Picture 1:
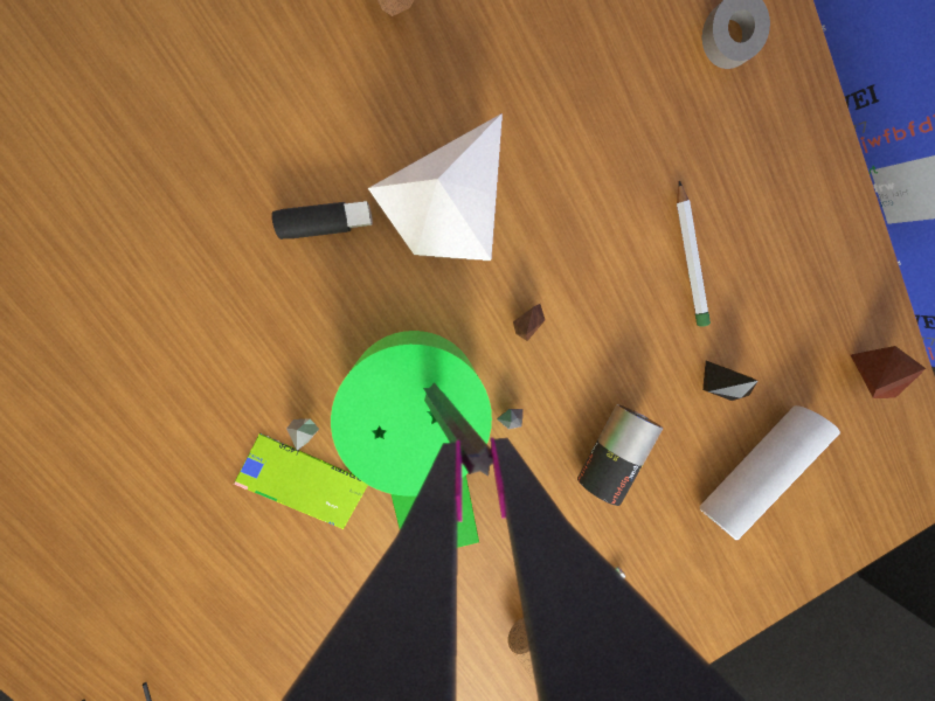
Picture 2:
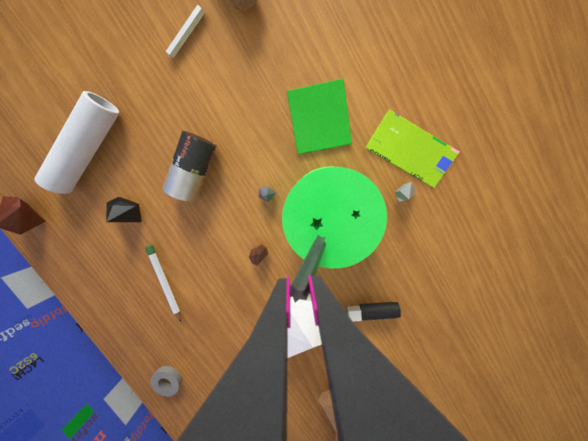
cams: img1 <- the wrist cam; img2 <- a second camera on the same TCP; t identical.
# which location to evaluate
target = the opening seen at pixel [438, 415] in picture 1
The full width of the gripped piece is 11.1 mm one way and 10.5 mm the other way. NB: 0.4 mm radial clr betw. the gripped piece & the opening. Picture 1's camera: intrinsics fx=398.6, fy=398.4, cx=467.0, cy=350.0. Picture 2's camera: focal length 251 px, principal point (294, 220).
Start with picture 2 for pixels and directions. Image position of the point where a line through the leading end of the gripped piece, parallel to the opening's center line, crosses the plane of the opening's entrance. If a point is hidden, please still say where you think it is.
(320, 239)

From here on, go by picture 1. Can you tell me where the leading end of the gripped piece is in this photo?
(431, 392)

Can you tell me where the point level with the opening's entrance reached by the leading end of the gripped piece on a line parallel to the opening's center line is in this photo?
(431, 391)

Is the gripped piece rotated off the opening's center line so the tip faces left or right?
Left

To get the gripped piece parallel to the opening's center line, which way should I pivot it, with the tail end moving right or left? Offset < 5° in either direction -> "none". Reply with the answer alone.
Left

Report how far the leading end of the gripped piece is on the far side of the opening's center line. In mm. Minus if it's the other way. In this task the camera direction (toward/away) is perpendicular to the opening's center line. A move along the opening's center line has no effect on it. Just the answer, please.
-14

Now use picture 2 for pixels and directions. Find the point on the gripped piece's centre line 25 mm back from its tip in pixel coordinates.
(316, 250)

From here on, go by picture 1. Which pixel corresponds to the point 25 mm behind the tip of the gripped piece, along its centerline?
(441, 405)

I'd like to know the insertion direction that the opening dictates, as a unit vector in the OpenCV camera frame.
[-0.12, -0.18, 0.98]

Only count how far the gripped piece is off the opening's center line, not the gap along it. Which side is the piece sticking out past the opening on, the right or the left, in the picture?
left

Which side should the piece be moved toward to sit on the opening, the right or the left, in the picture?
right

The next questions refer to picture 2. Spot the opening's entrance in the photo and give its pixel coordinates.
(316, 224)

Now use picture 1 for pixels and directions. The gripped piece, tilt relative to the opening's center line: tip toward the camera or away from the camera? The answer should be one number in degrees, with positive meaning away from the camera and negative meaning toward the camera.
1

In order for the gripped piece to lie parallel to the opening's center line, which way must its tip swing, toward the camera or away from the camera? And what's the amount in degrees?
1° toward

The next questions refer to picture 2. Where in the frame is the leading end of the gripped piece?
(320, 240)

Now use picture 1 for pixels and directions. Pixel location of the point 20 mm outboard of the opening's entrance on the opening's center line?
(440, 428)

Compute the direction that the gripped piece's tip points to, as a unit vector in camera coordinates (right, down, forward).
[-0.27, -0.15, 0.95]

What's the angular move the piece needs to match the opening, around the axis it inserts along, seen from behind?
11 degrees counterclockwise

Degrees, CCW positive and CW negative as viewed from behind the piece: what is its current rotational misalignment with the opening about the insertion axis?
-11°

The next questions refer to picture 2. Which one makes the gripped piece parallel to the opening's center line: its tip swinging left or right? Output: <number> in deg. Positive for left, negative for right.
9

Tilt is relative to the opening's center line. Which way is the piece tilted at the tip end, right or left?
Right
